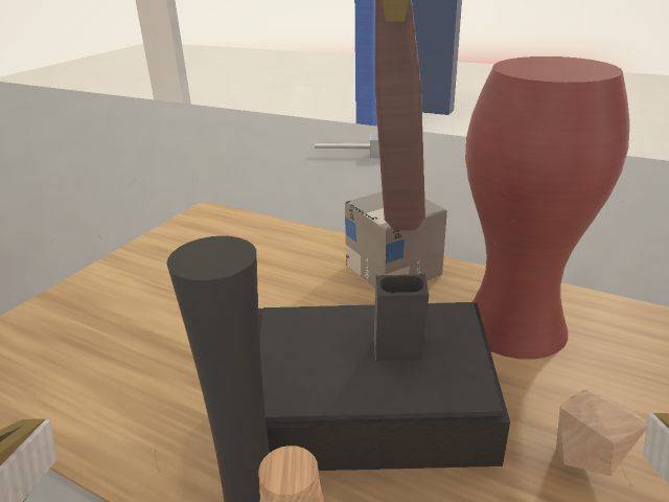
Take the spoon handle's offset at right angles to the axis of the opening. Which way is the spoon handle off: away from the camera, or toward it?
away

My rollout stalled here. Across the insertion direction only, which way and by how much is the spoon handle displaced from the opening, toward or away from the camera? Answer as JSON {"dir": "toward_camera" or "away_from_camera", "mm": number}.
{"dir": "away_from_camera", "mm": 2}

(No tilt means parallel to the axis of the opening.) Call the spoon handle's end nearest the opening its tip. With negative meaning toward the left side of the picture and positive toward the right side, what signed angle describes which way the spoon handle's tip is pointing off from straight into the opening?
+6°

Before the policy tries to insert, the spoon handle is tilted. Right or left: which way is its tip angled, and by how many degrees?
Right, 6 degrees

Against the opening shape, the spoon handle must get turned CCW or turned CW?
CCW

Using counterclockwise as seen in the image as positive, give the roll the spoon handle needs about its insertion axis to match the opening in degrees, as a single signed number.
8

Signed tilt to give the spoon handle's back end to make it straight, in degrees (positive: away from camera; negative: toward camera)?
-10°

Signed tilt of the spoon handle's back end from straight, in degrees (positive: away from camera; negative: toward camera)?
+10°

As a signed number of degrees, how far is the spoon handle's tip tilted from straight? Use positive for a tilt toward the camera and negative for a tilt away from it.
+10°
